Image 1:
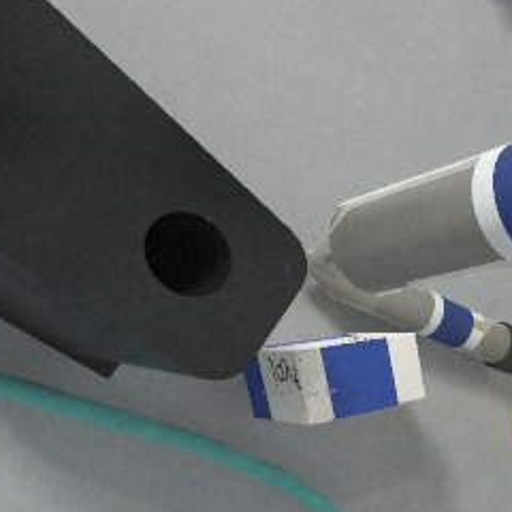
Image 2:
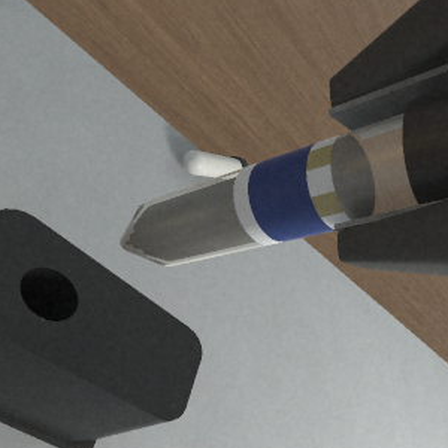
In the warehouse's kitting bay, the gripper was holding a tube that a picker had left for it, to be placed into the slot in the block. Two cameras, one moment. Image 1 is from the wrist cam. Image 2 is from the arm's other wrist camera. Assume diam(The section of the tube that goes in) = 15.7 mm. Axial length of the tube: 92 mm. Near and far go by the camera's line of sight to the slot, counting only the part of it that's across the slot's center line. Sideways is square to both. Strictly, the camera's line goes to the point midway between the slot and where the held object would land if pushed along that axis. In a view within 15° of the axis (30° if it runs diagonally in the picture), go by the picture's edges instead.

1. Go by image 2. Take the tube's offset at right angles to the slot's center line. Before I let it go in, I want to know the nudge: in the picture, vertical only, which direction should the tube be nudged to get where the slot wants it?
Down
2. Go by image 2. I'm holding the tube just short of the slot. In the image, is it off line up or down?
up
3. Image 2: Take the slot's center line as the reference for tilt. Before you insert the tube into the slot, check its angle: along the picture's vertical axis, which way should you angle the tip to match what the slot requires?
Down
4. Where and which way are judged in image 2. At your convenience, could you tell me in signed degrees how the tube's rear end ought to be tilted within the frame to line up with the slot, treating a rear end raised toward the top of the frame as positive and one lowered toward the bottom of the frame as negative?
+9°
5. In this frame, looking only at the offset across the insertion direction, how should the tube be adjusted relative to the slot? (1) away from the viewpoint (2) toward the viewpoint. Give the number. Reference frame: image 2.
1
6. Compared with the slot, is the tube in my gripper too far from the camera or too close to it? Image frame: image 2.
It's too close to the camera.
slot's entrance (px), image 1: (189, 255)
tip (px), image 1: (320, 262)
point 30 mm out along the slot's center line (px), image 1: (272, 256)
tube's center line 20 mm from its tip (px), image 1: (394, 241)
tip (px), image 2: (126, 243)
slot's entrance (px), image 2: (50, 294)
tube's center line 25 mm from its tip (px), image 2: (193, 225)
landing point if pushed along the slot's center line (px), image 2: (44, 291)
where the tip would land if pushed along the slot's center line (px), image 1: (198, 259)
